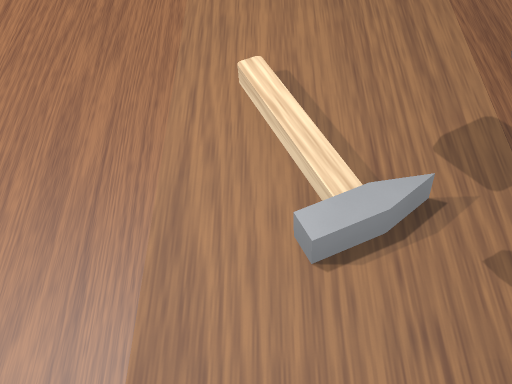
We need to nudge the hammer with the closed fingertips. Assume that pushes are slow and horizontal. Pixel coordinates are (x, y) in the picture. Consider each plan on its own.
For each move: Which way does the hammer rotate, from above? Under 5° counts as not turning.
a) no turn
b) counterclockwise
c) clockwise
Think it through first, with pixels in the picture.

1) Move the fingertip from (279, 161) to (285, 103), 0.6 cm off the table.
Center of mass: (348, 205)
Looking along the push, its line passes 4.8 cm left of the center of mass.
Pushing on the left turns it clockwise.
Answer: c

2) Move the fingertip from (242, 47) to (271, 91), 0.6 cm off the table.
Center of mass: (348, 205)
Looking along the push, its line passes 0.1 cm left of the center of mass.
That leaves almost no lever to turn it.
Answer: a

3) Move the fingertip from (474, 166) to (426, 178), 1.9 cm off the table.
Center of mass: (348, 205)
The line of the push goes through the center of mass.
That leaves almost no lever to turn it.
Answer: a

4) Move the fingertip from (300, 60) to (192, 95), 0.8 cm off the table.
Center of mass: (348, 205)
Looking along the push, its line passes 15.6 cm right of the center of mass.
Pushing on the right turns it counterclockwise.
Answer: b

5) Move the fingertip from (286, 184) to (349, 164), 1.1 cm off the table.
Center of mass: (348, 205)
Looking along the push, its line passes 3.4 cm left of the center of mass.
Pushing on the left turns it clockwise.
Answer: c

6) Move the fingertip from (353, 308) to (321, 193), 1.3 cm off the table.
Center of mass: (348, 205)
Looking along the push, its line passes 1.5 cm left of the center of mass.
Pushing on the left turns it clockwise.
Answer: c

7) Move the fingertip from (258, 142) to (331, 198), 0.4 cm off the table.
Center of mass: (348, 205)
Looking along the push, its line passes 0.1 cm left of the center of mass.
The fingertip meets that side 74° from head-on, so it slides along it, and the force ends up left of the center of mass.
That turns it clockwise.
Answer: c

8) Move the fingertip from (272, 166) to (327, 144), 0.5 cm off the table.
Center of mass: (348, 205)
Looking along the push, its line passes 6.0 cm left of the center of mass.
Pushing on the left turns it clockwise.
Answer: c
